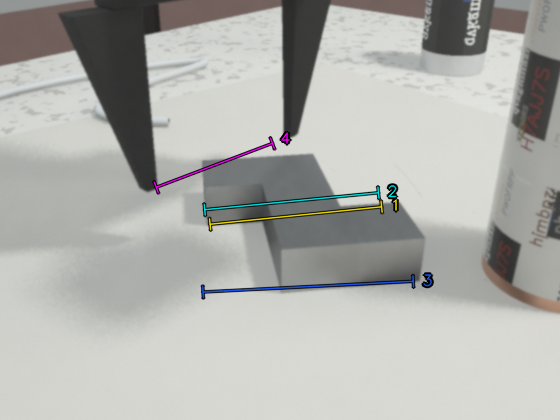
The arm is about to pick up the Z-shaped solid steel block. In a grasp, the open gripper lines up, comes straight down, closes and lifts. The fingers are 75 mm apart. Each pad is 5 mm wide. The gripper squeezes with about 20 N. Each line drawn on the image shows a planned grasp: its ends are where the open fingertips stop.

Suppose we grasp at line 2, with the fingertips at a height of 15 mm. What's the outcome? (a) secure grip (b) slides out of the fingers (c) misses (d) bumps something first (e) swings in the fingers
a
